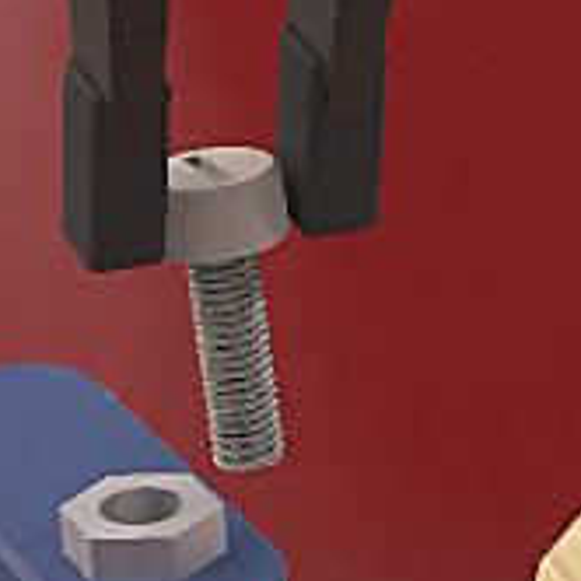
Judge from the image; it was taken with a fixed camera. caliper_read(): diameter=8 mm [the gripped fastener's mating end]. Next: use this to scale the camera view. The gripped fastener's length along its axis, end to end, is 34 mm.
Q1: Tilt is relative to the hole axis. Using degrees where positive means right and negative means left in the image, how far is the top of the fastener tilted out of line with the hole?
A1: -3.0°
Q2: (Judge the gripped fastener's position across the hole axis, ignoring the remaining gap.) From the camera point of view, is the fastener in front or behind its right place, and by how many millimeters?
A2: Behind, 3.6 mm
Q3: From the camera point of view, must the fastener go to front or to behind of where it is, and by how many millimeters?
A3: To front, 3.6 mm
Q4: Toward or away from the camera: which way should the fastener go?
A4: Toward the camera
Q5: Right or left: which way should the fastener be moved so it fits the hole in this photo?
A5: left
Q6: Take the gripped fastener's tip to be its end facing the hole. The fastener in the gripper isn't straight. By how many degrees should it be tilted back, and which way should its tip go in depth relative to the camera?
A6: 2.7°, tip away from the camera
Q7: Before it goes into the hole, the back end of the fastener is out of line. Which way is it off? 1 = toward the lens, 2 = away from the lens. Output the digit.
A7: 2
